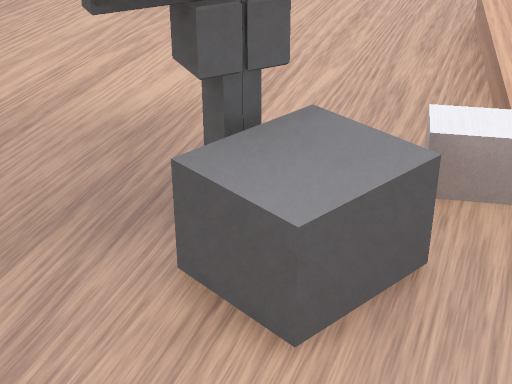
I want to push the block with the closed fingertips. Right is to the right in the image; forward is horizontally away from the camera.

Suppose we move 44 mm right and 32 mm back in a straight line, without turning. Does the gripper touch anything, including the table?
Yes
